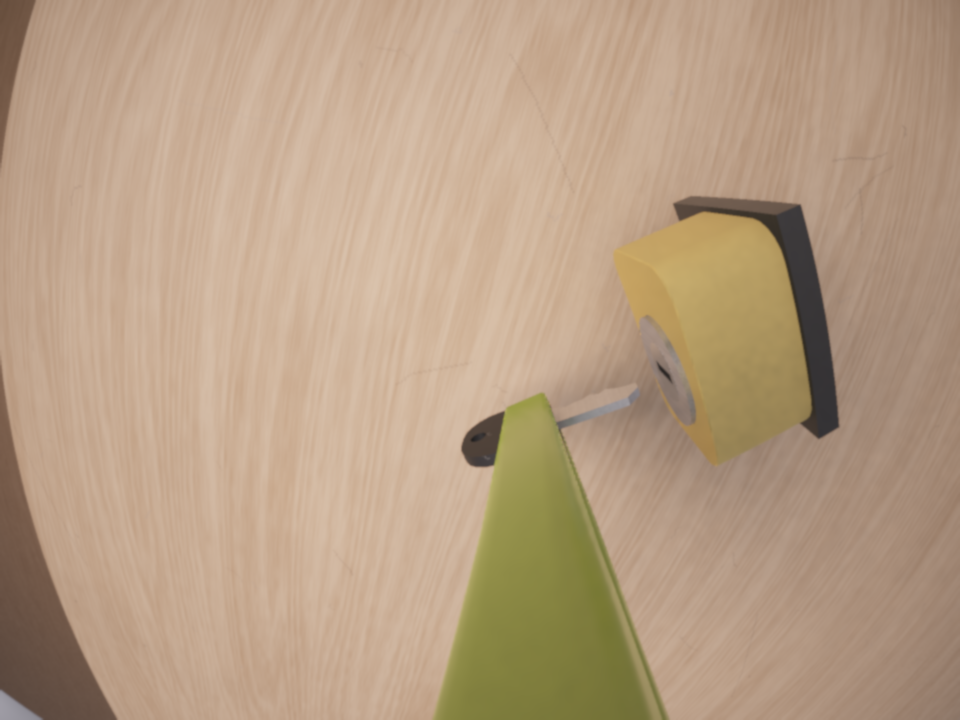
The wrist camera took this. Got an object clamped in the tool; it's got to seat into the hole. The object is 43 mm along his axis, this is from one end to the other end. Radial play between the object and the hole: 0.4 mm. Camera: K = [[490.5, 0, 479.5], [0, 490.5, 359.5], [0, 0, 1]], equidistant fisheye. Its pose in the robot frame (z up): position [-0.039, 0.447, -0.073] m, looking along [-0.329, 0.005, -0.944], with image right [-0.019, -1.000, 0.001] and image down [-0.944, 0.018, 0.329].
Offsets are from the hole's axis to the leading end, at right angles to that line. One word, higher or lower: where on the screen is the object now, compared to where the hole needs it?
lower
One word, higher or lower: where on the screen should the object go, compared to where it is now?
higher
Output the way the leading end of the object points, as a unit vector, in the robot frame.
[0.38, -0.92, 0.10]
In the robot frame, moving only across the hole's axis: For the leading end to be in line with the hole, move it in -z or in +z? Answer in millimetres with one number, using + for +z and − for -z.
-2.2
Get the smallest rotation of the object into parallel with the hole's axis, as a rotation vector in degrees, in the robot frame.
[5, 2, 2]
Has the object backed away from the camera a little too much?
No
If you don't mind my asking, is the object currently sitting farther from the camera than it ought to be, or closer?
closer
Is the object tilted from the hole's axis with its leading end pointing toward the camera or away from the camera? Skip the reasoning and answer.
toward
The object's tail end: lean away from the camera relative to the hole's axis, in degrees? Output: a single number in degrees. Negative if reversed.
4
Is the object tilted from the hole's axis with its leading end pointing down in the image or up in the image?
down
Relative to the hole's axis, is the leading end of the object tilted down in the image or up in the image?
down
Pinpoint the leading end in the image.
(637, 388)
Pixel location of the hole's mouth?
(664, 372)
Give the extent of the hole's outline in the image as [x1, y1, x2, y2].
[655, 360, 673, 384]
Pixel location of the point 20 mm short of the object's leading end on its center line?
(555, 417)
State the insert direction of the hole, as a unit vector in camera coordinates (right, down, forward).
[0.91, -0.40, -0.14]
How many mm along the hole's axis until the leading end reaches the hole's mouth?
7.6 mm
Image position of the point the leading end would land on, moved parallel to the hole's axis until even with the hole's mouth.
(667, 375)
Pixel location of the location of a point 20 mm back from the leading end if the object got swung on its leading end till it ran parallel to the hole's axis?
(557, 423)
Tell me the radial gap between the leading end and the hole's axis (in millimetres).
2.2 mm
